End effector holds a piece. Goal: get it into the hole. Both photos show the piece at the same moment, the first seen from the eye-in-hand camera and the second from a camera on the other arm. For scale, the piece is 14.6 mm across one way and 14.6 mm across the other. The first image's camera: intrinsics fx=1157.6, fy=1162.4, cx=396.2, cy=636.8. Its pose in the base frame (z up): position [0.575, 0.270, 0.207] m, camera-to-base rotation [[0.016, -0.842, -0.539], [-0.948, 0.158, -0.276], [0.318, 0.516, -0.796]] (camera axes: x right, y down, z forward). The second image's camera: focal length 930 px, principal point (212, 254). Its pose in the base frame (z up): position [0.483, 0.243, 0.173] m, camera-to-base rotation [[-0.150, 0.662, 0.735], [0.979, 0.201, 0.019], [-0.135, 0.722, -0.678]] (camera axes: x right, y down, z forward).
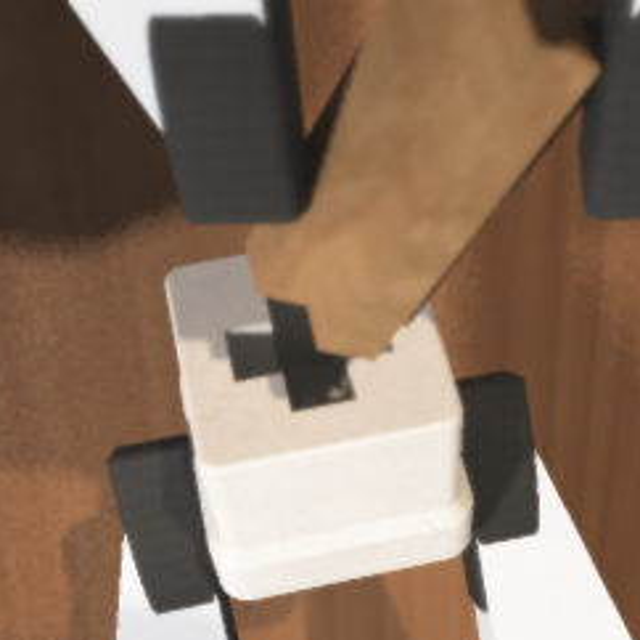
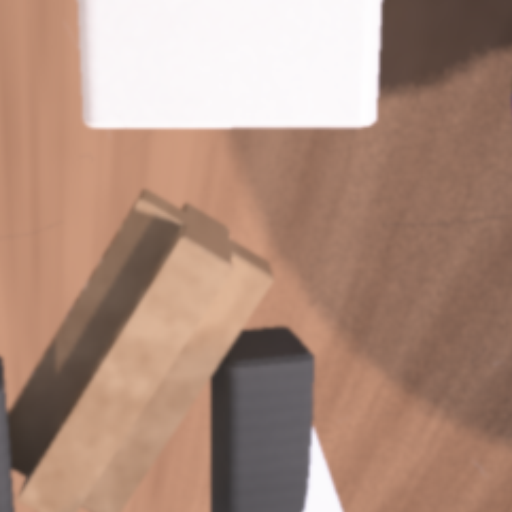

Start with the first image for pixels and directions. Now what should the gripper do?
Tilt the piece's tail end 32 deg to the left and 2 deg nearer to the camera, pivoting on its tip. Move the piece 2.3 mm to the left and 4.0 mm further from the camera. Then push it straight in.
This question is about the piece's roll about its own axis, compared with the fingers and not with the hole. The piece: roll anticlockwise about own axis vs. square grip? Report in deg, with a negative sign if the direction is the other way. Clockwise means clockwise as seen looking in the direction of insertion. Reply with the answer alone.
15
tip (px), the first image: (327, 288)
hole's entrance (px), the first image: (308, 341)
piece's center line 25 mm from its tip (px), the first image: (494, 44)
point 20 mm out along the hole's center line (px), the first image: (285, 175)
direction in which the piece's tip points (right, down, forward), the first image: [-0.50, 0.45, 0.74]
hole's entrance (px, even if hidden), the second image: (227, 107)
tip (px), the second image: (208, 231)
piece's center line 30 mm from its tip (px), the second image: (54, 475)
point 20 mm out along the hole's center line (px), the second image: (227, 304)
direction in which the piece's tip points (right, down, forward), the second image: [0.52, -0.82, -0.22]
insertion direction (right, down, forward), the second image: [-0.01, -0.96, -0.29]
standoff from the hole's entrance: 11.2 mm
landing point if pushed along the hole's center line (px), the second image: (207, 113)
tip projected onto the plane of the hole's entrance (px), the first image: (336, 371)
